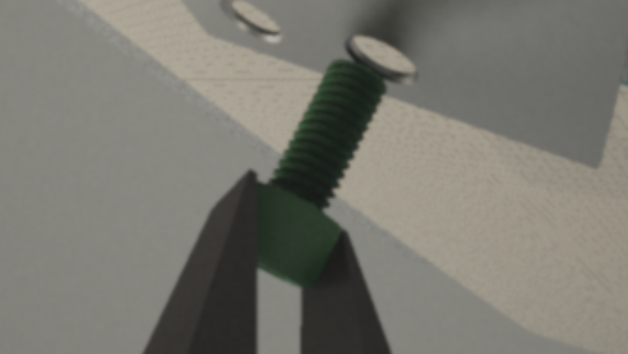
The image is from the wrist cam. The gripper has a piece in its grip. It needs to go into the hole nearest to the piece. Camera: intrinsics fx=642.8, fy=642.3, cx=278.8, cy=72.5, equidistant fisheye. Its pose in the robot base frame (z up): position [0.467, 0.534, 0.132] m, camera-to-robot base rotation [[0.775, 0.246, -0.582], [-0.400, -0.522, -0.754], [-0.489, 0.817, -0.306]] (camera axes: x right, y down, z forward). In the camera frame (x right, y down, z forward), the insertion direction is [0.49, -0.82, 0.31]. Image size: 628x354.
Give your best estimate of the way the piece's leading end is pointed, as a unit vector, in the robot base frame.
[-0.04, 0.00, -1.00]
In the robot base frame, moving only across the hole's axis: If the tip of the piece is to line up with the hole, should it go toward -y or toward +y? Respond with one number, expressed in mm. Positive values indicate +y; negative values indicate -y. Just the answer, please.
4.6
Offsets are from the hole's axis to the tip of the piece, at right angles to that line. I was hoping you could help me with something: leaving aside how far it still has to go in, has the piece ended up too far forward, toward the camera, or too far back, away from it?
back
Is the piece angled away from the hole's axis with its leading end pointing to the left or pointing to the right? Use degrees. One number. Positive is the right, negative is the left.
-2
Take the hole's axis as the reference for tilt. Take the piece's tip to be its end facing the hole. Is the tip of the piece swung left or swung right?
It's swung left.
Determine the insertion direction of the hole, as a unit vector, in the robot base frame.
[0.00, 0.00, -1.00]
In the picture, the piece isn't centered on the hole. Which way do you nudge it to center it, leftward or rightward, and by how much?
Rightward, 3.6 mm
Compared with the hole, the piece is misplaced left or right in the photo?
Left
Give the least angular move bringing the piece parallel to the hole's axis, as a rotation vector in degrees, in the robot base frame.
[0, -2, 0]
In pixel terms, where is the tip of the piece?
(358, 76)
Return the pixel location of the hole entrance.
(380, 61)
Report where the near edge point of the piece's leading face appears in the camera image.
(364, 65)
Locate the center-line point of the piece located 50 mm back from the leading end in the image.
(283, 222)
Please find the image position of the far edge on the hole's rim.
(374, 73)
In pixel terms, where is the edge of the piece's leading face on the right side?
(385, 89)
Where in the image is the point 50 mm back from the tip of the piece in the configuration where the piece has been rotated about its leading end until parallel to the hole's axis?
(278, 220)
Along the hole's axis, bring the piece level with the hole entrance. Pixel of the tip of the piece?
(365, 63)
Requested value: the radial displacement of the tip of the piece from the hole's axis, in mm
8.3 mm
